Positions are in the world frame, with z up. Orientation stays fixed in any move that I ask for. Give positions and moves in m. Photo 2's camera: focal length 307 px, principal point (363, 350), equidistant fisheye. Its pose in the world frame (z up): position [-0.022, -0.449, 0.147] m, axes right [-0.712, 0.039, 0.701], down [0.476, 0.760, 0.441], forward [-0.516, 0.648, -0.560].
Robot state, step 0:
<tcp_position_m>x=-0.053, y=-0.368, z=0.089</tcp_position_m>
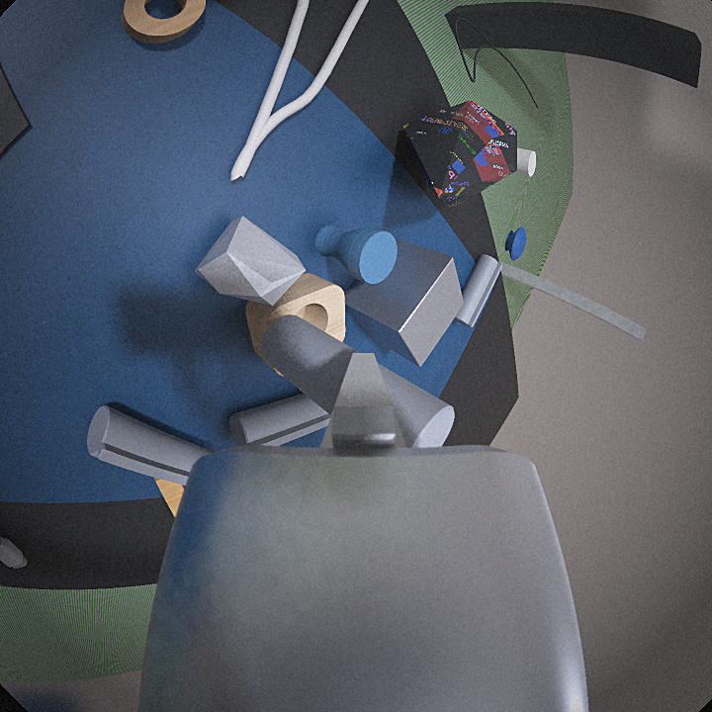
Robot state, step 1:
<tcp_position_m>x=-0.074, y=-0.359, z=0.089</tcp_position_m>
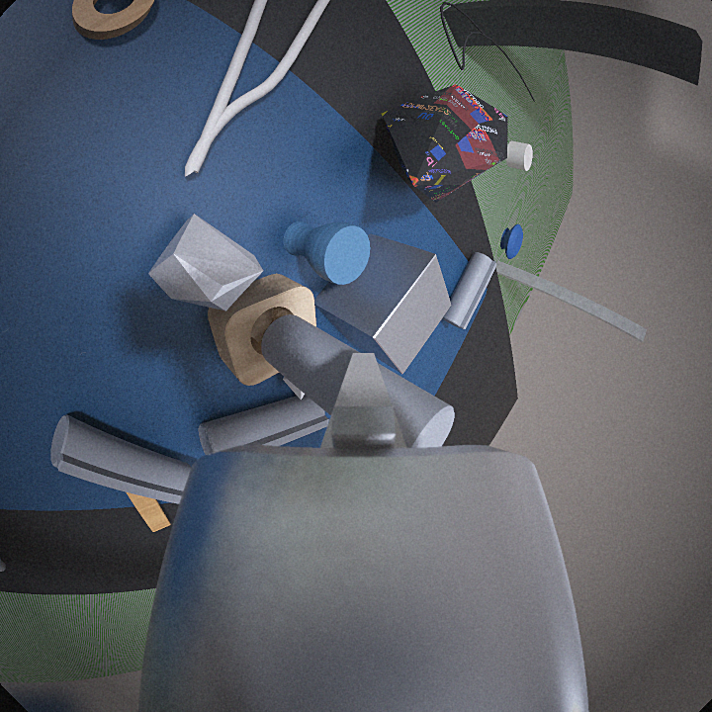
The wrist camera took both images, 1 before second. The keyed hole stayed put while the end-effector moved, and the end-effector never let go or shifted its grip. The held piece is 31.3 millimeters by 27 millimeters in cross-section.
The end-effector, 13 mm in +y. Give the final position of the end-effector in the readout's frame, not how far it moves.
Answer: x=-0.074, y=-0.346, z=0.089
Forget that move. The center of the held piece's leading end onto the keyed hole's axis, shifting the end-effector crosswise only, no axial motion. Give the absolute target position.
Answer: x=-0.074, y=-0.359, z=0.089
